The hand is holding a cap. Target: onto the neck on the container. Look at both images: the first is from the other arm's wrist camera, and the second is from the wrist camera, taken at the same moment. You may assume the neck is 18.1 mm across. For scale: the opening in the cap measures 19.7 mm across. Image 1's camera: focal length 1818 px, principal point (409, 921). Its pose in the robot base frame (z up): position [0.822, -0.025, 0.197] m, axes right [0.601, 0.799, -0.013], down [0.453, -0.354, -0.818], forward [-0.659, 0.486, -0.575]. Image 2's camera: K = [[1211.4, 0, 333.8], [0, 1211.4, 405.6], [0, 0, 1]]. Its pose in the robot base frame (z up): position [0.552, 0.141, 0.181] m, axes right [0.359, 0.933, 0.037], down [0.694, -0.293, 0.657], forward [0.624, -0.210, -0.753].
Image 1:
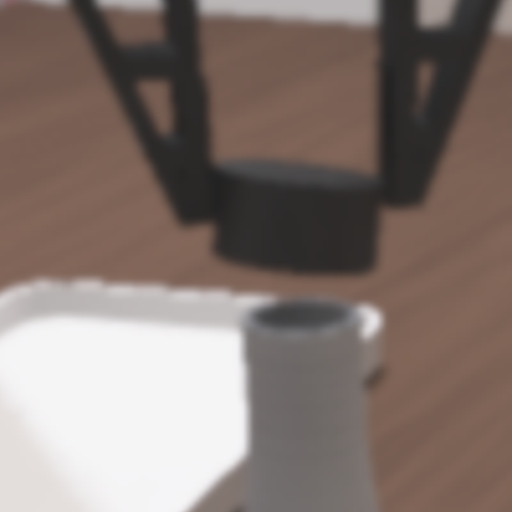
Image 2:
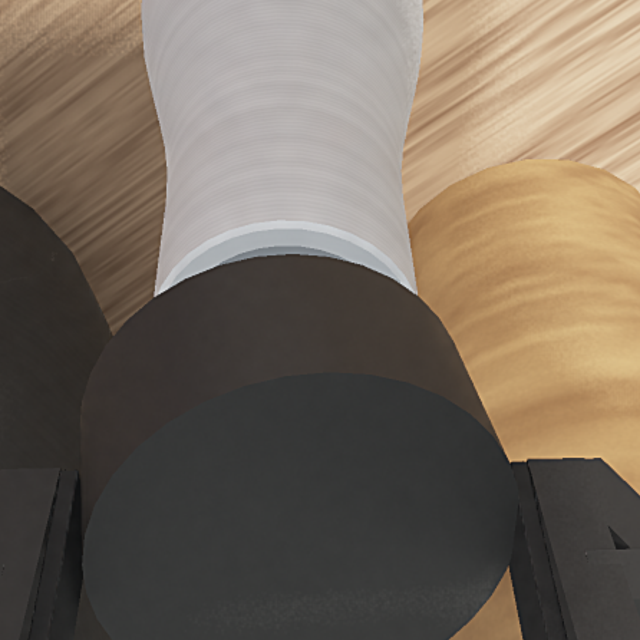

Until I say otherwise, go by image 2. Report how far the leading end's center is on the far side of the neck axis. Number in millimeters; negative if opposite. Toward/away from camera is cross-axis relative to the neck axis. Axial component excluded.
0.3
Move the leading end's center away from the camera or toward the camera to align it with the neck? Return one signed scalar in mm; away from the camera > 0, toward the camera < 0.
-0.3
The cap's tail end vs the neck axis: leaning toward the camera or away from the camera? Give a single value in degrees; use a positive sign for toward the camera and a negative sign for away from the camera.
4
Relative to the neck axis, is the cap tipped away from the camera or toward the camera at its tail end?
toward
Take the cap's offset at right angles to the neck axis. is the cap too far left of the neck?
yes
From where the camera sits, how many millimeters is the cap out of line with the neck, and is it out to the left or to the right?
0.7 mm, to the left
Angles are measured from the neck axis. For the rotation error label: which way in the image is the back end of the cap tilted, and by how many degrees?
Right, 8°
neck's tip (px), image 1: (300, 315)
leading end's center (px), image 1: (294, 261)
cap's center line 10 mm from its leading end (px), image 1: (299, 186)
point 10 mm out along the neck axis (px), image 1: (297, 244)
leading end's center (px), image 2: (276, 421)
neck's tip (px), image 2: (286, 339)
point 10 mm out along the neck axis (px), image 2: (288, 441)
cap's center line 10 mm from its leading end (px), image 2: (301, 529)
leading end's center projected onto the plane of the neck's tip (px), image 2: (276, 342)
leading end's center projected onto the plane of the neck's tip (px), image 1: (296, 316)
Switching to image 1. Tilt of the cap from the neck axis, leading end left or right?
left
